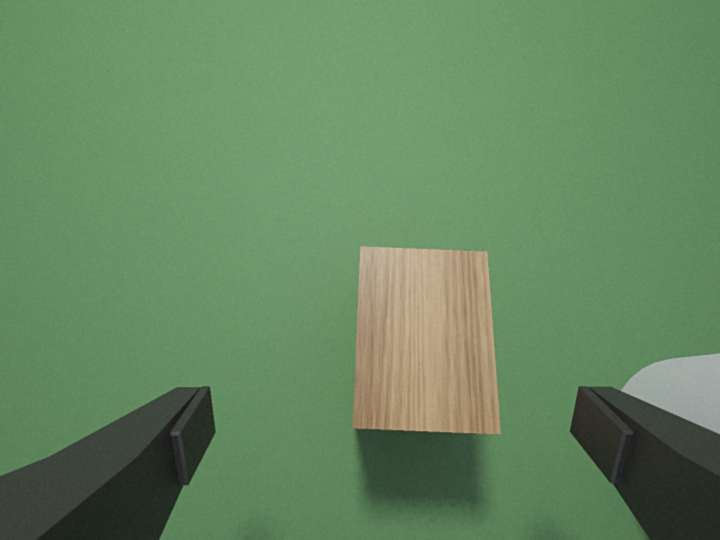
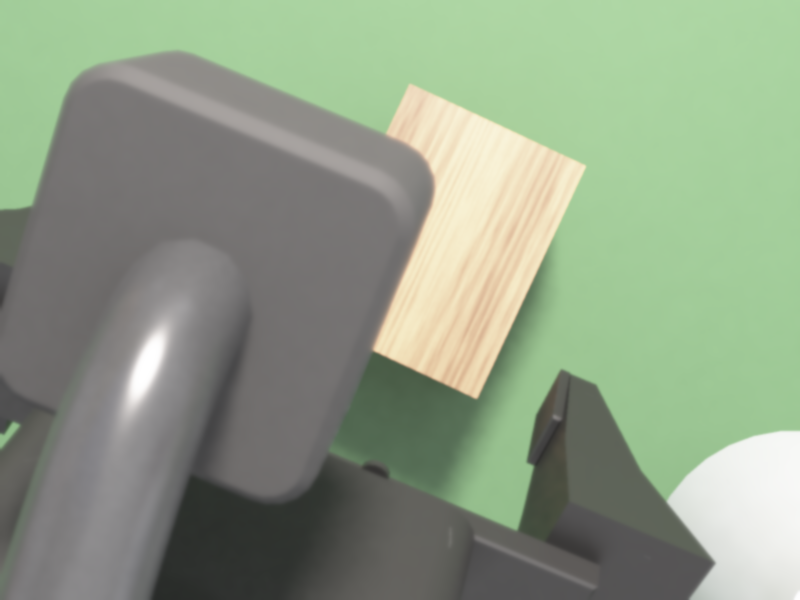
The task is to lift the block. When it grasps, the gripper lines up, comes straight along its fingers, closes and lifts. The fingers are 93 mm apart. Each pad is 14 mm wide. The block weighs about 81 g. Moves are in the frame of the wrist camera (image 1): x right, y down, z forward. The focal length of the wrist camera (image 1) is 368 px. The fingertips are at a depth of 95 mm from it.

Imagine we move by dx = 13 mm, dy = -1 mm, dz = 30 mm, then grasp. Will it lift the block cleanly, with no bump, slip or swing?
Yes.

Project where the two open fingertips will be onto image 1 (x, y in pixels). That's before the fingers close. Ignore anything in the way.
(286, 373) and (560, 373)

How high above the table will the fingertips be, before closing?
43 mm

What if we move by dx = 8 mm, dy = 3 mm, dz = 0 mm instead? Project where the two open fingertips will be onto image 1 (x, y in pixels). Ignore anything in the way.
(246, 421) and (605, 420)

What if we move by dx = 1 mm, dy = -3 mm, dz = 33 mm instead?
(254, 365) and (520, 365)

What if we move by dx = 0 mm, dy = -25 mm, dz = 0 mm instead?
(213, 311) and (572, 311)

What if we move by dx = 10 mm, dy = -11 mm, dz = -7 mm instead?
(242, 373) and (629, 373)
